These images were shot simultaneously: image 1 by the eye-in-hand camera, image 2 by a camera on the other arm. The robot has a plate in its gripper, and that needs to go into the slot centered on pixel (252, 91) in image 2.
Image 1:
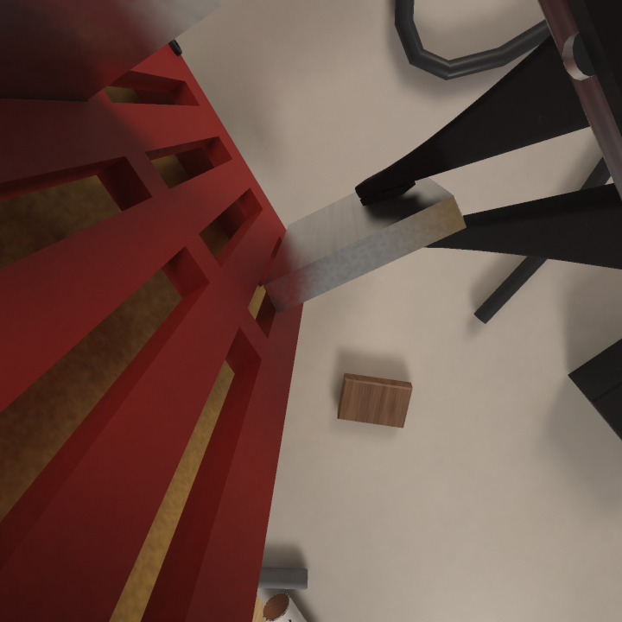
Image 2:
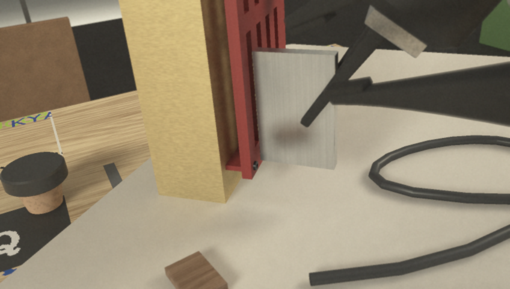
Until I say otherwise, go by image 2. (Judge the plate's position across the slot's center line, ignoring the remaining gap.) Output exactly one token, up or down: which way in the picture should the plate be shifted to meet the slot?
up
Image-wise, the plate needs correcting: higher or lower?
Higher
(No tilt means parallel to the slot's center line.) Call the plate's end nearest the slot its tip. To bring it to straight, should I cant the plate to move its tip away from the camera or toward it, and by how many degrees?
Tip toward the camera, 3°
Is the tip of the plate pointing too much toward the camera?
No
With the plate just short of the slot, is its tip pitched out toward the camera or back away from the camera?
Back away from the camera
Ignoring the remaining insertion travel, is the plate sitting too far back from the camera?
Yes.
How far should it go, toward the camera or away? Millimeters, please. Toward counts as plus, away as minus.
+4.1 mm
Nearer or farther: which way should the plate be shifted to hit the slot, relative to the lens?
Nearer
